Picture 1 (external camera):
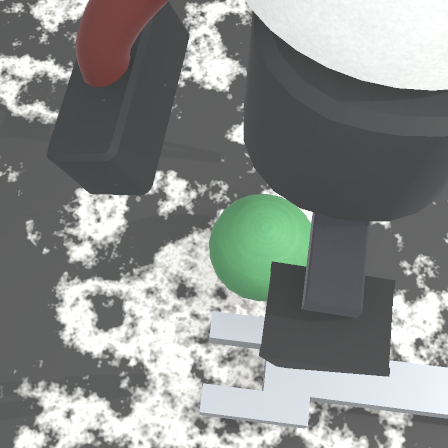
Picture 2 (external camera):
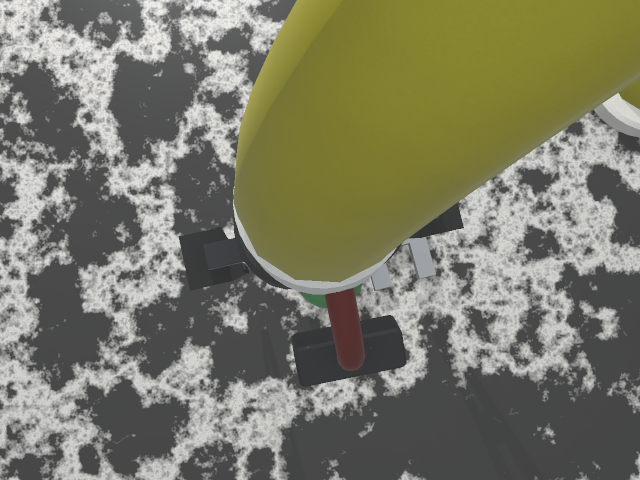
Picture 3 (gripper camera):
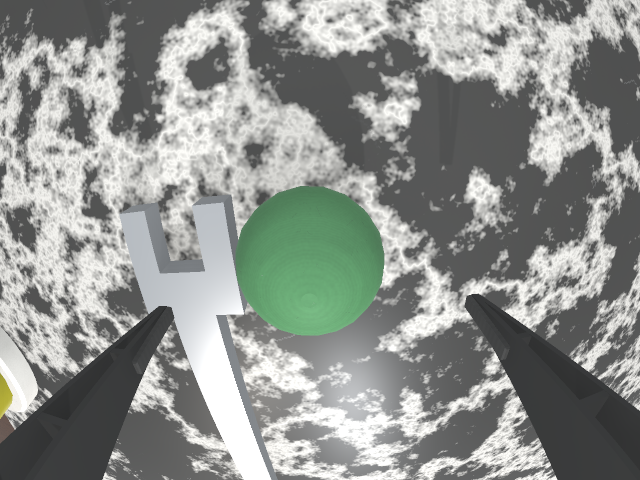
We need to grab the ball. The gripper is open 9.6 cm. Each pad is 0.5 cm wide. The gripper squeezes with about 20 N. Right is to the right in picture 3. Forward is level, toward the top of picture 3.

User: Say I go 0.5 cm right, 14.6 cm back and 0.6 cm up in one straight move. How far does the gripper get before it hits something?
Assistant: All the way
